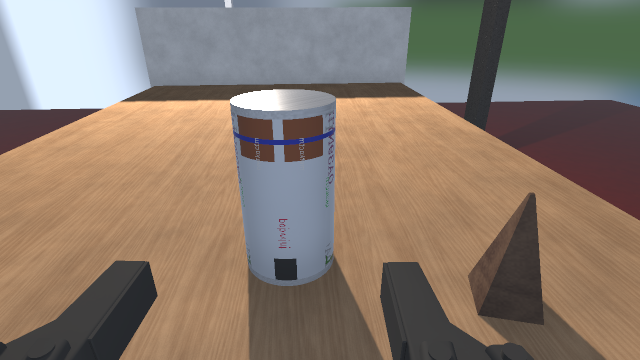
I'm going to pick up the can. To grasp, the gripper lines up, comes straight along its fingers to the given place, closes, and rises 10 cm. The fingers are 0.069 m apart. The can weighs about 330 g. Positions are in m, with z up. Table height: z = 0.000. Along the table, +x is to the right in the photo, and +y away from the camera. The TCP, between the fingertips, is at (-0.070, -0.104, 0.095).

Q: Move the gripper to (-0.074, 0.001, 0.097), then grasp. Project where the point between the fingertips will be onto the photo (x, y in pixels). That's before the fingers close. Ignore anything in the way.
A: (285, 152)

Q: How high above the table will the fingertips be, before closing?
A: 0.097 m

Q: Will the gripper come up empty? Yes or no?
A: Yes

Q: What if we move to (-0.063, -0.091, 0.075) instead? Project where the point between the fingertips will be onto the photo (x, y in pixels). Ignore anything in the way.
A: (293, 298)

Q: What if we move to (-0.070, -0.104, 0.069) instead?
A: (272, 340)

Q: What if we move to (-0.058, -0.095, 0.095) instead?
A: (308, 261)

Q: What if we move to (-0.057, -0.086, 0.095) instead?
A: (310, 245)
